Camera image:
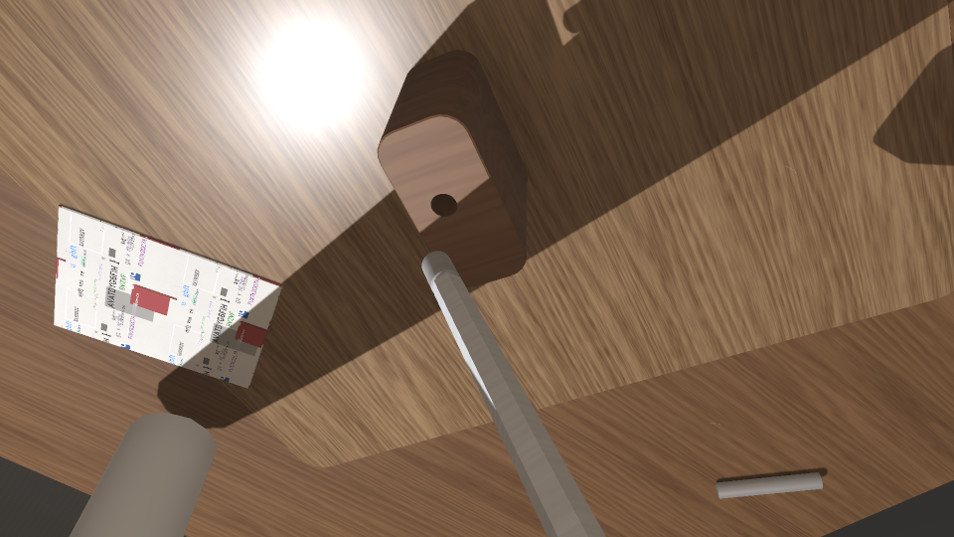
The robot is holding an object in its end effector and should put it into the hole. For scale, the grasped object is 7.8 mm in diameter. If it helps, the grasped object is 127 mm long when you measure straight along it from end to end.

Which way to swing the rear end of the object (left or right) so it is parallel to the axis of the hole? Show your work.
Leading end at (435, 262)
50 mm back along its center line: (492, 374)
If it were straight, that would be at (406, 408)
The difference has a component of 76.6 px right
At about 4.91 px/mm, that's 76.6 / 4.91 = 15.6 mm
Its rear end leans asin(15.6 / 50) = 18° that way, so its leading end points left
Final answer: Left
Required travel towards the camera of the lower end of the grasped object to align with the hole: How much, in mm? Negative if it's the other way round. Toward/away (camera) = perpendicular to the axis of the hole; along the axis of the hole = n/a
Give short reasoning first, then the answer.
Leading end at (435, 262), hole at (444, 205)
Gap along the axis ≈ 34.4 mm
Pushed straight in, it lands at (448, 195)
Its miss has a component of 10.6 px closer to the camera
Scale that way ≈ 2.75 px/mm
Offset = 10.6 / 2.75 = 3.9 mm
Final answer: -3.9
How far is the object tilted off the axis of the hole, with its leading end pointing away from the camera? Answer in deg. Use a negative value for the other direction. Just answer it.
13
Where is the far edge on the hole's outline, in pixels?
(441, 216)
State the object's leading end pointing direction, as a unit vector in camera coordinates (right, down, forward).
[-0.28, -0.46, 0.84]
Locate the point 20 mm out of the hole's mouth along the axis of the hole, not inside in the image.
(436, 242)
